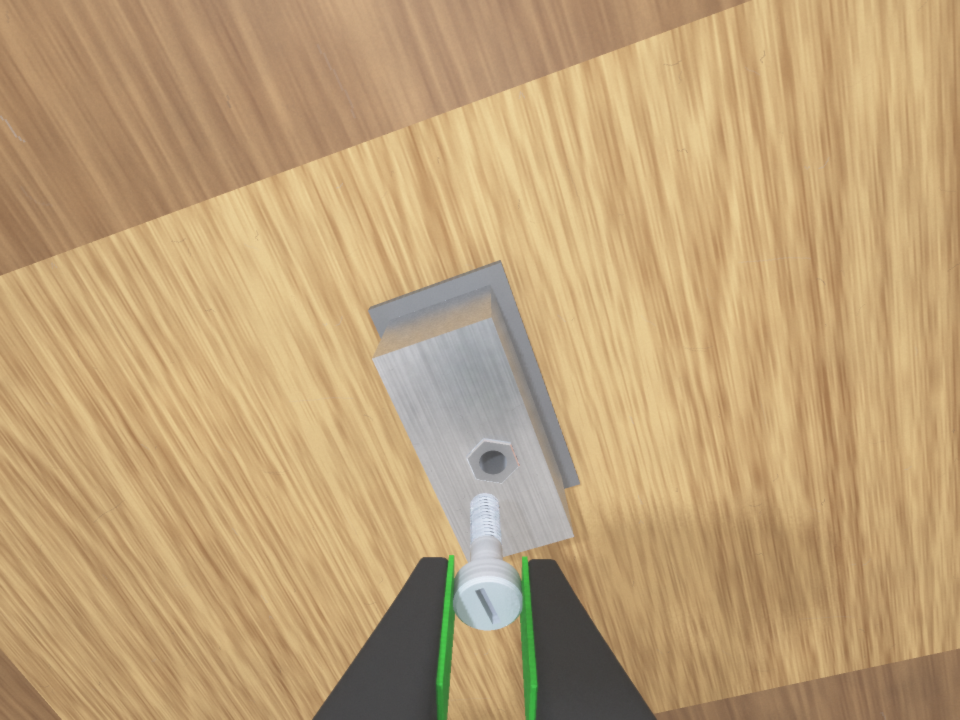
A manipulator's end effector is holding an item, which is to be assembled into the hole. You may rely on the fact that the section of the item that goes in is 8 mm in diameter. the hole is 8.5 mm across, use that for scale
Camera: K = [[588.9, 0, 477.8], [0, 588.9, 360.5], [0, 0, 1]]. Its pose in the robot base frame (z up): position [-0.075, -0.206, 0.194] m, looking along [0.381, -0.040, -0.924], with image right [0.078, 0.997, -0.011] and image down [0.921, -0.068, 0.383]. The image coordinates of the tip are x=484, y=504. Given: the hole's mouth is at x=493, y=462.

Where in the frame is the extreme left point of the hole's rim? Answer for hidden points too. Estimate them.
x=479, y=462

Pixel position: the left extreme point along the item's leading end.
x=470, y=504

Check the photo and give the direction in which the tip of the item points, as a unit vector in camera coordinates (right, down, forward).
[-0.01, -0.38, 0.92]

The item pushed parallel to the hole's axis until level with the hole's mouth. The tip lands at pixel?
x=484, y=460

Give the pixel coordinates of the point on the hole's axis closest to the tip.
x=494, y=506

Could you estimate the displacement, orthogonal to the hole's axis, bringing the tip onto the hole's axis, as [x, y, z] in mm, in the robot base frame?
[0.8, 2.5, 0.0]

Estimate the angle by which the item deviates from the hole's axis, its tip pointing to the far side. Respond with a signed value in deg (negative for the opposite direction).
0

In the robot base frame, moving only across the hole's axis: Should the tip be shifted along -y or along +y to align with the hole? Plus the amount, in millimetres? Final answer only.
+y, 2.5 mm

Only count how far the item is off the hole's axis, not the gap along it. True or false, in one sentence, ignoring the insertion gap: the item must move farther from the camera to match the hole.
True, it must move farther from the camera.

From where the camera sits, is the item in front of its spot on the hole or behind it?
in front

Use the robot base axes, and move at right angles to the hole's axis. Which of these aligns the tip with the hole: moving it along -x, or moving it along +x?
+x

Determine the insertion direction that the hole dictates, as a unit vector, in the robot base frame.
[0.00, 0.00, -1.00]

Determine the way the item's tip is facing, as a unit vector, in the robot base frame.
[0.00, -0.02, -1.00]

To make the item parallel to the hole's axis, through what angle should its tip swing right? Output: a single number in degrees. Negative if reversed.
+1

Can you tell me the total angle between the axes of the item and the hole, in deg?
1°
